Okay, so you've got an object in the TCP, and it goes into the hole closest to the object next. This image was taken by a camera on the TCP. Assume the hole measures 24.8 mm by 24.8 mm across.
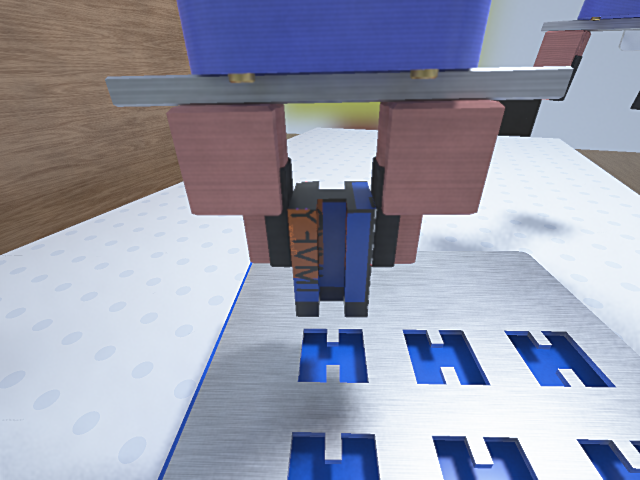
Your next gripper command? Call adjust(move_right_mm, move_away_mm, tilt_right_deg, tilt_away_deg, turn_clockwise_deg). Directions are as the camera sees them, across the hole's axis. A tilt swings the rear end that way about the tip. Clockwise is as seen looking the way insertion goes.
adjust(0.4, -0.1, 0, 0, 0)
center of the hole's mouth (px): (332, 353)
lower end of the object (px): (331, 293)
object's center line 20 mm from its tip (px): (331, 242)
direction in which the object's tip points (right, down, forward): [0.02, 0.87, 0.49]
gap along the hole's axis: 29 mm
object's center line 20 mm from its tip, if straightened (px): (331, 242)
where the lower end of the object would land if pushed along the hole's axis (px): (331, 352)
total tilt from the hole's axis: 0°
